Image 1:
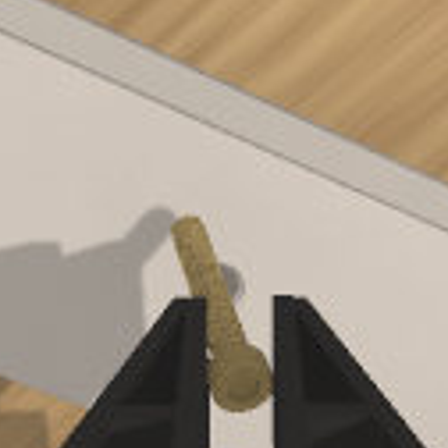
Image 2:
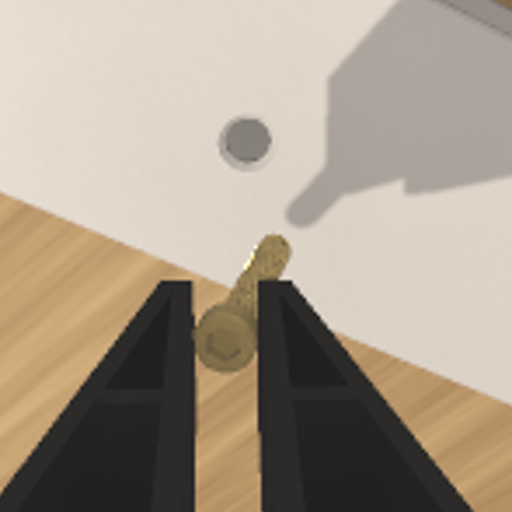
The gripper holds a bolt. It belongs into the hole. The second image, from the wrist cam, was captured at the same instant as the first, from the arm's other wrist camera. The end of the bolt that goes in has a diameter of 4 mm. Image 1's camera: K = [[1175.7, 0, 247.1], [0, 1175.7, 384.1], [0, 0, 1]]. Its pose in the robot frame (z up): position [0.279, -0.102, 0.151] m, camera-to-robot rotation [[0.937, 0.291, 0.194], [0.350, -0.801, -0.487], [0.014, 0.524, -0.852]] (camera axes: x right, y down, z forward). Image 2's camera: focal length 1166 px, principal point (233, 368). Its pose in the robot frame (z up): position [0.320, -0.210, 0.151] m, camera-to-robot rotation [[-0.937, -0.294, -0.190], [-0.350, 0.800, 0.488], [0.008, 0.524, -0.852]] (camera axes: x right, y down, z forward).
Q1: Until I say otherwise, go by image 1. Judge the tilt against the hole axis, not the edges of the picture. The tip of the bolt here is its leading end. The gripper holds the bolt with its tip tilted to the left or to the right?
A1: The tip is tilted to the left.
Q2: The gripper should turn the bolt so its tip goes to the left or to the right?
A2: So the tip goes to the right.
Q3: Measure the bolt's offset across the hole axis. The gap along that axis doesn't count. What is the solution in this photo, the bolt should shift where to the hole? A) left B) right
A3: B
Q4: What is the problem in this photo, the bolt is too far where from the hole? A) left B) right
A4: A
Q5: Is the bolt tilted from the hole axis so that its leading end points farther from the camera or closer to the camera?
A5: Closer
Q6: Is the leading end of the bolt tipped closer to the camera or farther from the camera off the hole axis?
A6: Closer
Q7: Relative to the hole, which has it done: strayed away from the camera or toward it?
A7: toward
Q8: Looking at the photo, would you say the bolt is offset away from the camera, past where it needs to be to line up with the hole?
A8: No
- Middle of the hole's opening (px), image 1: (216, 287)
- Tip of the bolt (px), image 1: (187, 229)
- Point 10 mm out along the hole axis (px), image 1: (215, 326)
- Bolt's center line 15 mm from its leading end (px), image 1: (213, 303)
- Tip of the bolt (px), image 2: (275, 249)
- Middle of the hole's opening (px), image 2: (248, 143)
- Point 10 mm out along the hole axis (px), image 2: (250, 176)
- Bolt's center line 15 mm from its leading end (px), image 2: (251, 292)
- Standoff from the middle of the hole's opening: 6.2 mm
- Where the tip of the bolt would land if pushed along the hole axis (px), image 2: (273, 227)
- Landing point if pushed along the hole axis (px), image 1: (189, 207)
